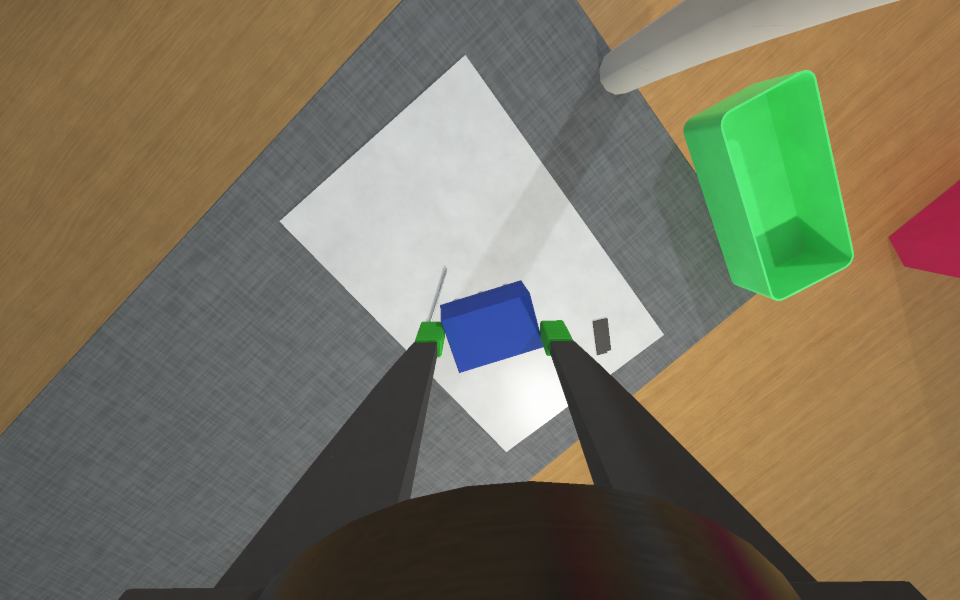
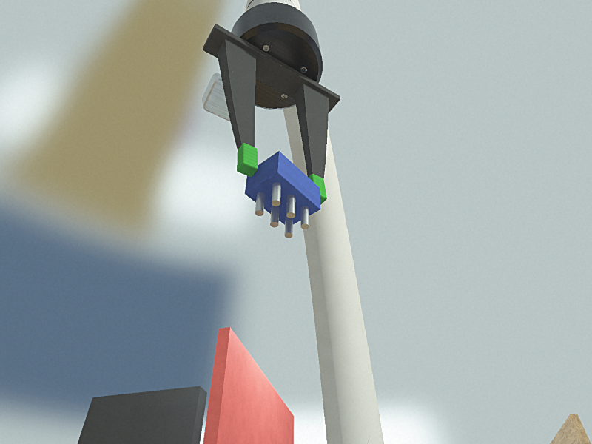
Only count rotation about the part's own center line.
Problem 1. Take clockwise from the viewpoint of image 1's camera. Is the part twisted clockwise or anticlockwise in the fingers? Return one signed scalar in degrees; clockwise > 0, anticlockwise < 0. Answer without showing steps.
-16
